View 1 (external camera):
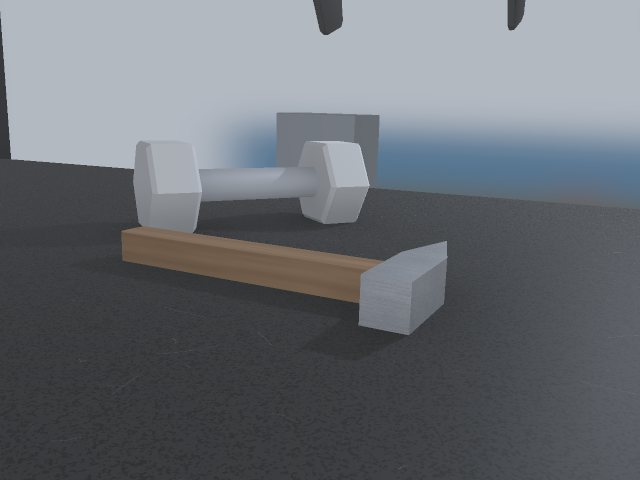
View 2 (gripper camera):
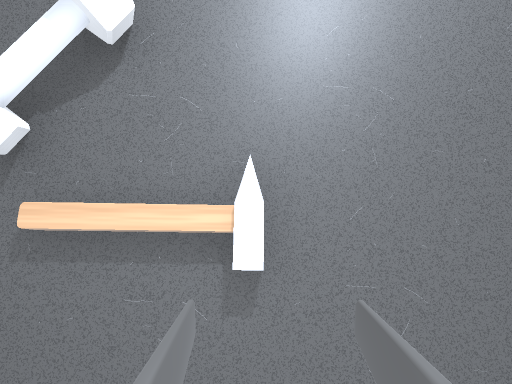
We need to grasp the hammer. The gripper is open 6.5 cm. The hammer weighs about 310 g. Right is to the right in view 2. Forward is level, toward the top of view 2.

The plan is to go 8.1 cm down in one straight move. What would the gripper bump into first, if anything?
Nothing
